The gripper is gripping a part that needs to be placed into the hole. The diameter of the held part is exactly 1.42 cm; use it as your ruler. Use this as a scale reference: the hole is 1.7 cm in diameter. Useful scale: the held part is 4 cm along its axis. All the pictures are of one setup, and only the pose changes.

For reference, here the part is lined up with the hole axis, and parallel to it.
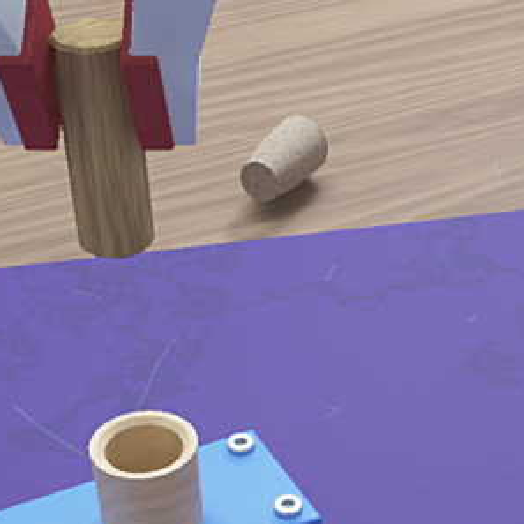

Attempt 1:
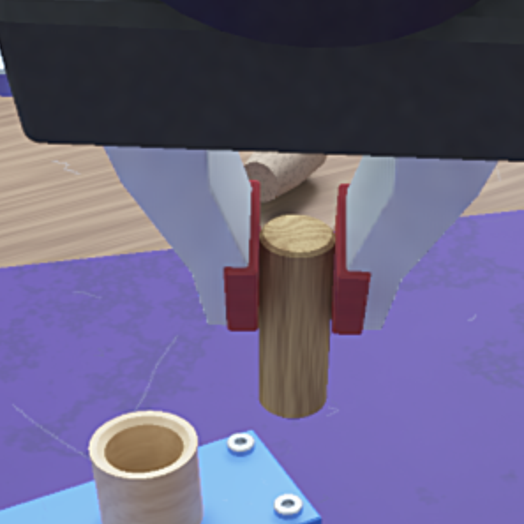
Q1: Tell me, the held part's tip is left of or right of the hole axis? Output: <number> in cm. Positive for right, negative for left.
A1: 3.17
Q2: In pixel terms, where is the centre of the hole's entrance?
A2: [143, 443]
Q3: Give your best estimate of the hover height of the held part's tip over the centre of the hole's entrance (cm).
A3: 1.14

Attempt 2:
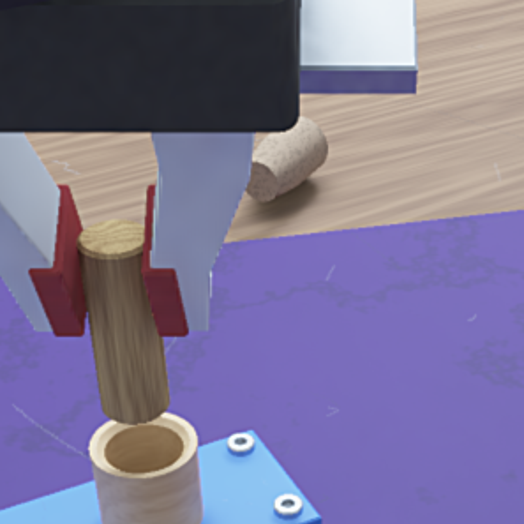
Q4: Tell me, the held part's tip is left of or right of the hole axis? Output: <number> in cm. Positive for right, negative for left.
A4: -0.05
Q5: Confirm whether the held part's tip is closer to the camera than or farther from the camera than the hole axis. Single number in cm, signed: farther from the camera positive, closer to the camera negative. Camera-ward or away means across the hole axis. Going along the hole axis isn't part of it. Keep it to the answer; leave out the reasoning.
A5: 0.04
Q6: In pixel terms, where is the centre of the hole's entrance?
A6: [143, 443]
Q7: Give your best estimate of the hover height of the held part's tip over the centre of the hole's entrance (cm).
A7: 0.98

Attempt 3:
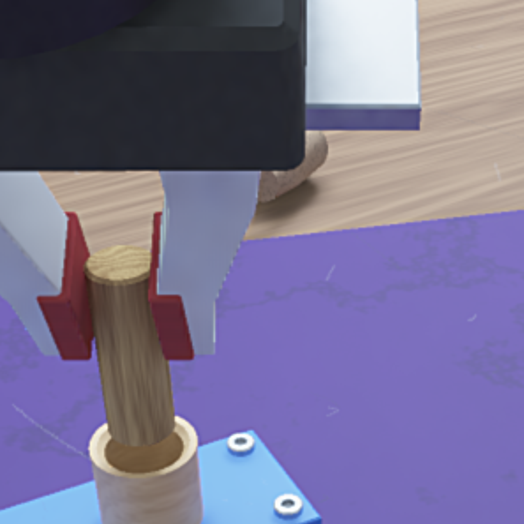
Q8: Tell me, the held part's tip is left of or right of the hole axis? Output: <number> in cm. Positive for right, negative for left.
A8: 0.02
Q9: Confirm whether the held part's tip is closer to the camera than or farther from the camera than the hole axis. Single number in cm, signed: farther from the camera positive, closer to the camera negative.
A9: -0.02
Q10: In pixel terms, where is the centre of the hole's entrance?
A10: [143, 443]
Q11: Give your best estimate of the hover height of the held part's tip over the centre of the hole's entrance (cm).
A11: 0.44

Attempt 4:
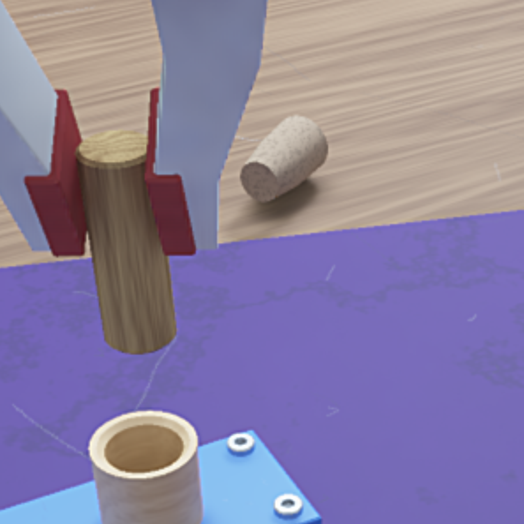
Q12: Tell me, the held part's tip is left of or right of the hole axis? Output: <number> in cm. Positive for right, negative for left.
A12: 0.22
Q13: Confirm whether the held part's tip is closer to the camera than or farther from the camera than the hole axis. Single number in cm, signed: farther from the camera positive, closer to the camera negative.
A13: -0.44
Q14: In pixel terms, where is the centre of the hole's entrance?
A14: [143, 443]
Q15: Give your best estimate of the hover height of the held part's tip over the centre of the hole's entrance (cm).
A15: 2.99

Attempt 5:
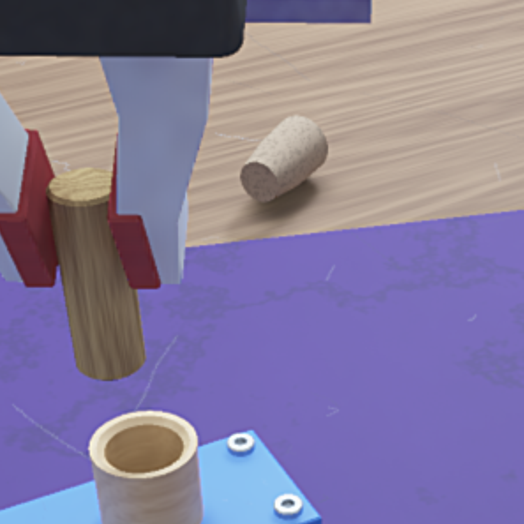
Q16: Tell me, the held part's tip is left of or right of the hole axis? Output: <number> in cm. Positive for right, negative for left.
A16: -0.43
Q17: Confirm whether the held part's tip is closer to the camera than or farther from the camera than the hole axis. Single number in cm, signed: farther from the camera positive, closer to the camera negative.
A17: 0.25
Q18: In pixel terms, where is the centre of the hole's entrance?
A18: [143, 443]
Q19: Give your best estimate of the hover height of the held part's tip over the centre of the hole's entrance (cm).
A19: 1.98

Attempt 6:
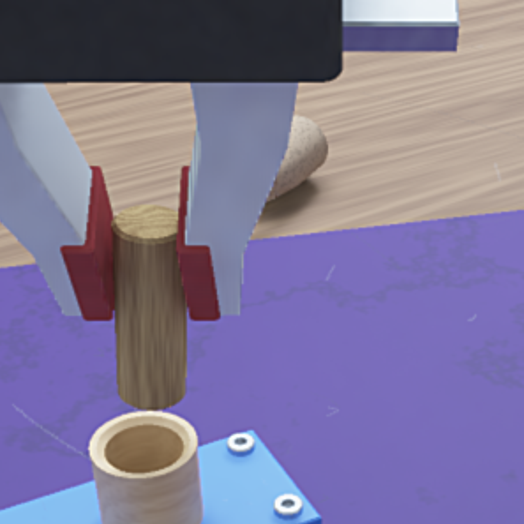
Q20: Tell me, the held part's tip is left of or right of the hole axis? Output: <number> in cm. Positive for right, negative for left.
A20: 0.31
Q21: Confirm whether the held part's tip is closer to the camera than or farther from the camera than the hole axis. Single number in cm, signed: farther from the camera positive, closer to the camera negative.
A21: 0.14
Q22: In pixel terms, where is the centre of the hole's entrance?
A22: [143, 443]
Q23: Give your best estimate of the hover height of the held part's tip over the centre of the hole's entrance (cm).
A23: 1.20
